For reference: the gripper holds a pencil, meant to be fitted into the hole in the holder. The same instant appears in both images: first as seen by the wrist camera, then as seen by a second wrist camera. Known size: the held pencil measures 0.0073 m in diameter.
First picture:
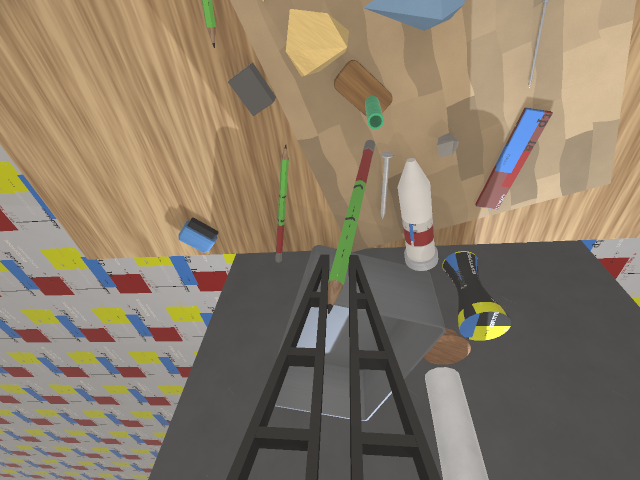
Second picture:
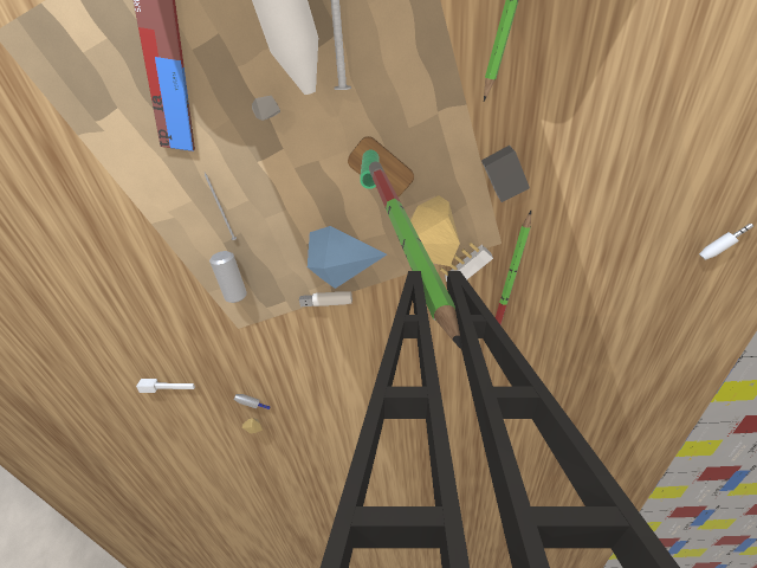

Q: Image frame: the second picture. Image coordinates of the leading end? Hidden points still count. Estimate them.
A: [374, 167]

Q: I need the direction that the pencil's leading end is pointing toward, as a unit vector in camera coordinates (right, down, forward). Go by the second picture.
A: [-0.16, -0.54, 0.82]

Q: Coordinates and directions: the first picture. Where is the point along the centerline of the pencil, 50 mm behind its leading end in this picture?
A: [361, 180]

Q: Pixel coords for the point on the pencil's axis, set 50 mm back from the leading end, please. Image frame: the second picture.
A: [391, 201]

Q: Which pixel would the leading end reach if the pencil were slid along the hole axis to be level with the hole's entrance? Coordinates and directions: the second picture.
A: [375, 160]

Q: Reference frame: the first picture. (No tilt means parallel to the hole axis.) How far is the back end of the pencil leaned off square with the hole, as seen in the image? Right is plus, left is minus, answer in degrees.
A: -9.4°

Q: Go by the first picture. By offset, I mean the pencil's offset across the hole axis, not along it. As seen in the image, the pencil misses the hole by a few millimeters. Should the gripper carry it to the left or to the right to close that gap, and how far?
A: To the right, 6.4 mm

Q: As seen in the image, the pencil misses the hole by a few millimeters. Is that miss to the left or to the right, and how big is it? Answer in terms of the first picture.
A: To the left, 6.4 mm

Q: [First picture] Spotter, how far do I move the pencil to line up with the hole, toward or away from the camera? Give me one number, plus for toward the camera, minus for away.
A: +10.6 mm

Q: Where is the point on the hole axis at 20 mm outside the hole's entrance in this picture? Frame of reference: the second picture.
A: [368, 193]

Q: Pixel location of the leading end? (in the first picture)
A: [370, 144]

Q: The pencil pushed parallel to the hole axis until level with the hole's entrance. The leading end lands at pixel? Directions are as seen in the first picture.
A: [369, 137]

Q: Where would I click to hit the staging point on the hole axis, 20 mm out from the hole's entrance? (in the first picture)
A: [377, 132]

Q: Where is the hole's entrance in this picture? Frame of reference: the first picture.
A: [375, 121]

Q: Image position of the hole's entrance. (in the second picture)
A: [369, 179]

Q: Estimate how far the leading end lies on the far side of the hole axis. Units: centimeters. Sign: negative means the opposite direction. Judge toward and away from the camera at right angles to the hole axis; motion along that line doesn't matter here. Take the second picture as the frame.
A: -1.20

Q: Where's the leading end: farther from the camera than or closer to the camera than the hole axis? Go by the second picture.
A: closer
